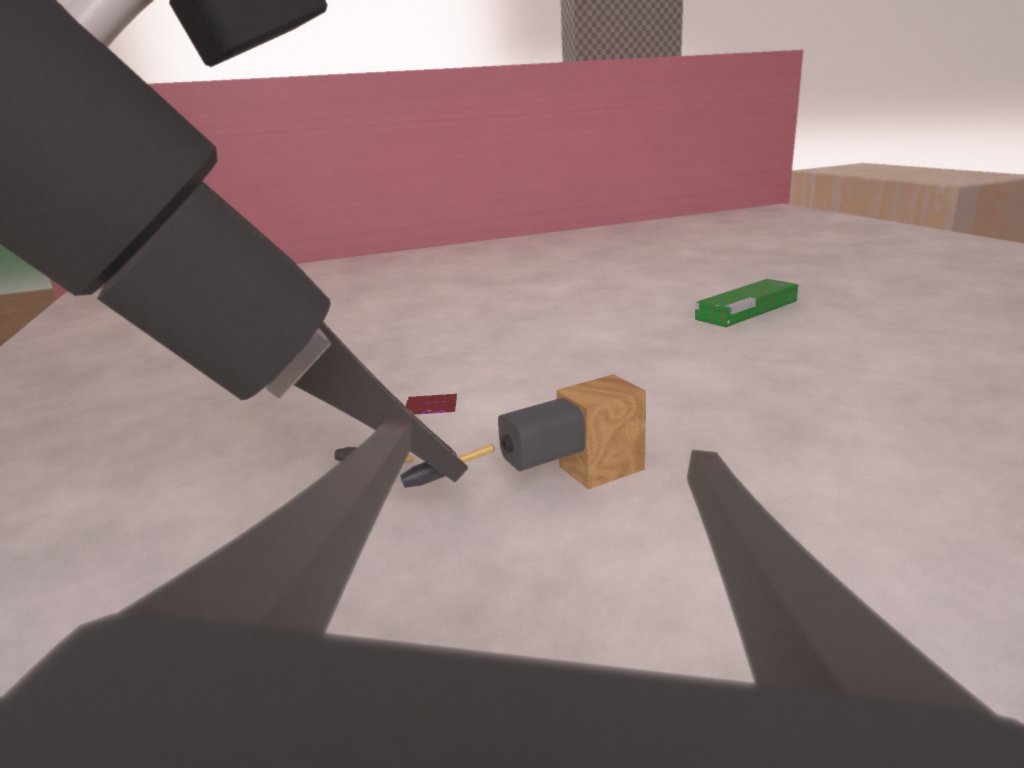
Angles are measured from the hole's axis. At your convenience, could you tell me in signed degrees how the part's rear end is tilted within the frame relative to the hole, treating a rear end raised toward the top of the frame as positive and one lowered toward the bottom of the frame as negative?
-3.5°
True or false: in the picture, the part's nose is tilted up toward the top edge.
True
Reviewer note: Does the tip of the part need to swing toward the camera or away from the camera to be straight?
The tip needs to swing 5.2° away from the camera.
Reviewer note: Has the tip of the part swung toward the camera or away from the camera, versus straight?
The tip has swung 5.2° toward the camera.
